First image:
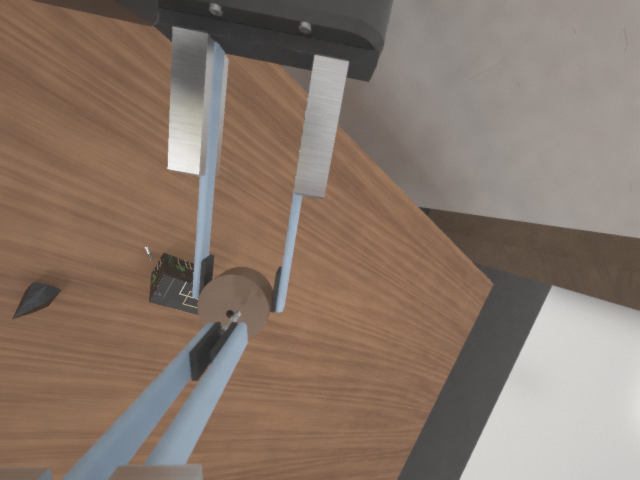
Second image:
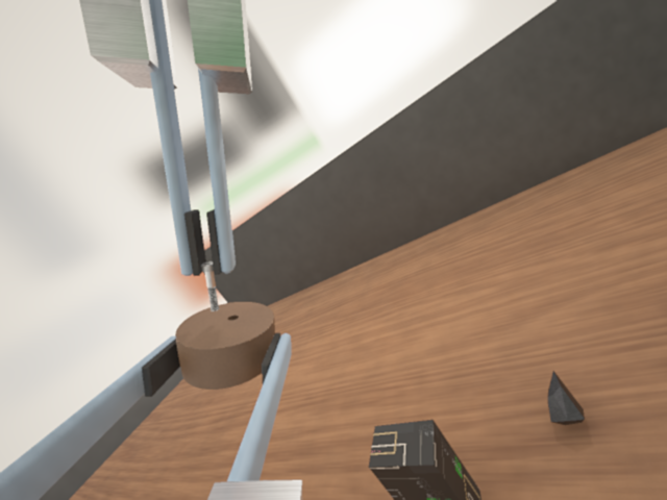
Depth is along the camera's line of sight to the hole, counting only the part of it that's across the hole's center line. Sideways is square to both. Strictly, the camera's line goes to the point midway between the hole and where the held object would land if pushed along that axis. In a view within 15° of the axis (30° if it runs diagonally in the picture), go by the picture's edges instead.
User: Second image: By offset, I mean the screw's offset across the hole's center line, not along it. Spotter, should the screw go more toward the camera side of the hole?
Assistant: No

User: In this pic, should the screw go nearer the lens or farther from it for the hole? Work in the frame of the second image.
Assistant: Farther

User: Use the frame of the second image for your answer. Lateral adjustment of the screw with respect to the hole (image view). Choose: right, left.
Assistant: Right

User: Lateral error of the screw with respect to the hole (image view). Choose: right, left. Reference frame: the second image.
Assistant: Left
